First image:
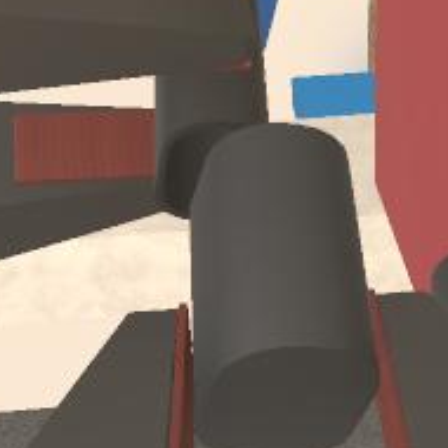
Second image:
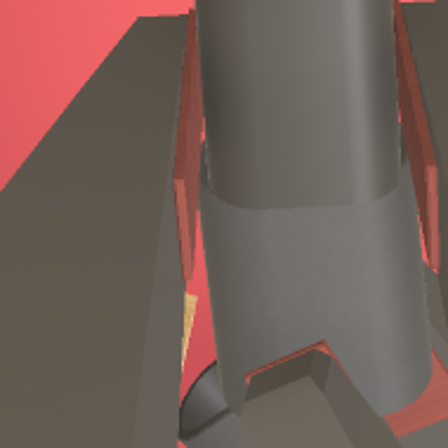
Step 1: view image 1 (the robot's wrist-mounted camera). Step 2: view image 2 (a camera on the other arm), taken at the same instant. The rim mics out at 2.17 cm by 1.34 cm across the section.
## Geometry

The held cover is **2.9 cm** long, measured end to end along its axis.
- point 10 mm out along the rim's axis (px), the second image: (309, 252)
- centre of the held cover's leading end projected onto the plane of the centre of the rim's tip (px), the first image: (266, 177)
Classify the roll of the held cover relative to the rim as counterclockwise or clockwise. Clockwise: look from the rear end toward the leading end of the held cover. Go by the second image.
clockwise
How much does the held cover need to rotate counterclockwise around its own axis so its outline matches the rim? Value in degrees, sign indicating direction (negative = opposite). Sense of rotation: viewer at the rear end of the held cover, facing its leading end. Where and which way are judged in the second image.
4
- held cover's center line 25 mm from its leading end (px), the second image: (322, 339)
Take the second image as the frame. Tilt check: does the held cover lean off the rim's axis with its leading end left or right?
left
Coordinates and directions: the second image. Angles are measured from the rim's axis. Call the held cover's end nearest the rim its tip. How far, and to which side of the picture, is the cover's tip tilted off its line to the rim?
2° to the left
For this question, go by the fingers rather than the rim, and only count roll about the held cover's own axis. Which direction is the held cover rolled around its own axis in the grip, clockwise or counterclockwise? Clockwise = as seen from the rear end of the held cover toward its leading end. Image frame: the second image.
clockwise
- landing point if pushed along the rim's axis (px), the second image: (300, 136)
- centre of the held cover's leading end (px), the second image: (301, 148)
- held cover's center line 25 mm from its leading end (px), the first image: (282, 376)
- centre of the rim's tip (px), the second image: (304, 170)
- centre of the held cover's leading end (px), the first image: (267, 187)
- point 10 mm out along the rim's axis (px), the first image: (214, 244)
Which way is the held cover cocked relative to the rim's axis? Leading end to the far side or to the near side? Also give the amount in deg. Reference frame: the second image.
0°
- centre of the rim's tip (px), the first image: (211, 173)
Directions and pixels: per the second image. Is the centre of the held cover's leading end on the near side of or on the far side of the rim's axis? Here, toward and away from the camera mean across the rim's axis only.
far side
